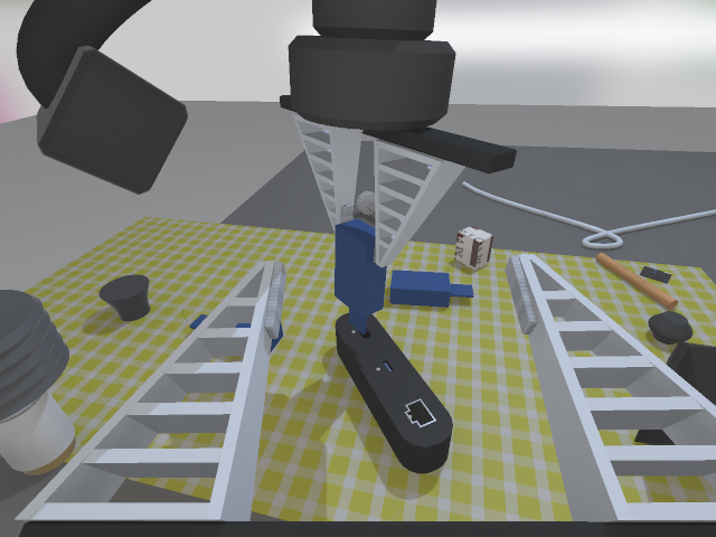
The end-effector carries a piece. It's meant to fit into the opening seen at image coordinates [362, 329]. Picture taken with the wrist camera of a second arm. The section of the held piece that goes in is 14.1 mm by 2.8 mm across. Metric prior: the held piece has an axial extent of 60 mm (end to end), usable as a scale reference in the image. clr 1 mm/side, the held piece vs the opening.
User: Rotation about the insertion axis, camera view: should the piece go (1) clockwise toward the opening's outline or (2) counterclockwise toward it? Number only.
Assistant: 1
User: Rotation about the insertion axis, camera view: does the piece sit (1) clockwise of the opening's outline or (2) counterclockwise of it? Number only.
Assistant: 2
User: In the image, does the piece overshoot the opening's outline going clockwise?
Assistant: No.
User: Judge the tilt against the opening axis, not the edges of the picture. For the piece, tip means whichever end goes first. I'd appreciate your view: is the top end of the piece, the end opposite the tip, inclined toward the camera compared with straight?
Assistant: No
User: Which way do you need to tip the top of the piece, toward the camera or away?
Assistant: toward
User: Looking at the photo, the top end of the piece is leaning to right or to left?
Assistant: right
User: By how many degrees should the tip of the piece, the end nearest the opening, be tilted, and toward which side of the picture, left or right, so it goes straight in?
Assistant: 3.7° to the right
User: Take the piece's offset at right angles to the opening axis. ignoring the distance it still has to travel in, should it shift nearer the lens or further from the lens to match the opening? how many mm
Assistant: further from the lens, 11 mm
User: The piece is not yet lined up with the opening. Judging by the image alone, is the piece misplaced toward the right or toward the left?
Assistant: Toward the left
